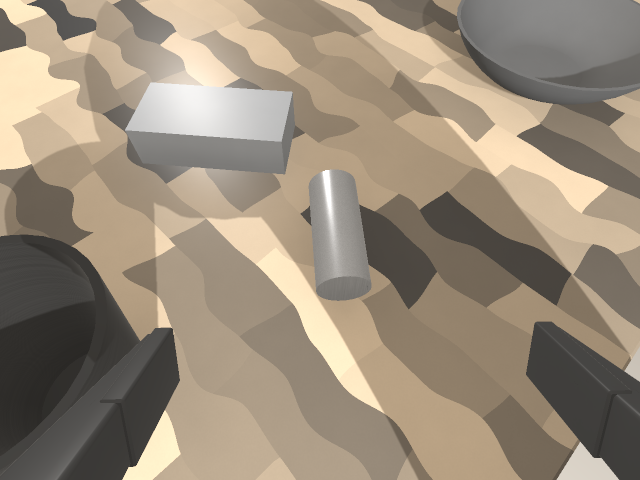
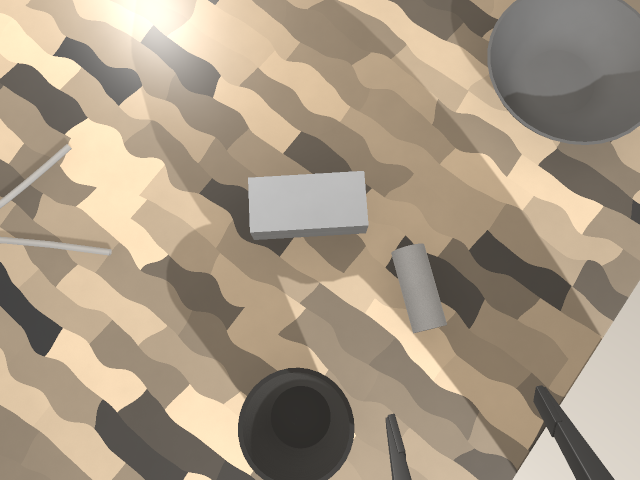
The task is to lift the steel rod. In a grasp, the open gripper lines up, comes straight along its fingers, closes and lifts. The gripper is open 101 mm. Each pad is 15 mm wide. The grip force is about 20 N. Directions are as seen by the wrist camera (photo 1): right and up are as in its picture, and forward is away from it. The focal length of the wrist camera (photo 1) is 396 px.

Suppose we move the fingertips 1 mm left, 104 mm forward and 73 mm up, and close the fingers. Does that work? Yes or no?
No
